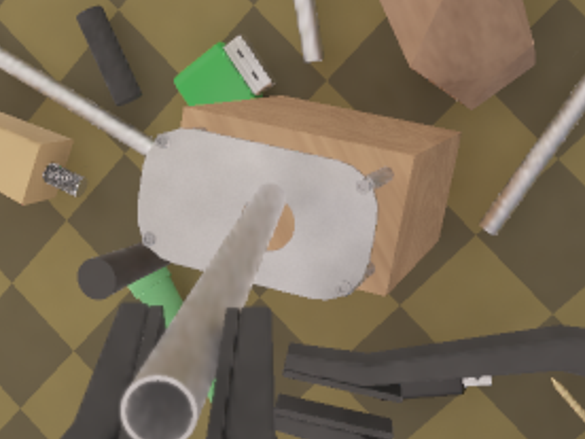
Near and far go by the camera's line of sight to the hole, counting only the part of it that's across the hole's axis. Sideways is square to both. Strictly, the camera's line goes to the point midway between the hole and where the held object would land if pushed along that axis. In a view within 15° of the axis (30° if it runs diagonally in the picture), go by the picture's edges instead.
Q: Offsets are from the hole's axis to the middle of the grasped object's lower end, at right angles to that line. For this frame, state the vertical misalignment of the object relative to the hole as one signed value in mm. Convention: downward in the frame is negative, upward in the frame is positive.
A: +5.9 mm
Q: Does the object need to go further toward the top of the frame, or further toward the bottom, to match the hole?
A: Further toward the bottom
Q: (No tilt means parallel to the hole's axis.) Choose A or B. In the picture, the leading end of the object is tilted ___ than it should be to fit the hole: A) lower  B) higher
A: B
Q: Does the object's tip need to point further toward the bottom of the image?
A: Yes
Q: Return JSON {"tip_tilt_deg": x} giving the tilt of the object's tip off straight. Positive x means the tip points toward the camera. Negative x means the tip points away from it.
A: {"tip_tilt_deg": -13}
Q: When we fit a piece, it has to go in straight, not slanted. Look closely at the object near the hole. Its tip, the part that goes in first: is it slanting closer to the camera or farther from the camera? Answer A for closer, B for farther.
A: B
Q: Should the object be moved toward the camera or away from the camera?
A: away from the camera
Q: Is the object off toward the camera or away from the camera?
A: toward the camera
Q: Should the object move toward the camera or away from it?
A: away
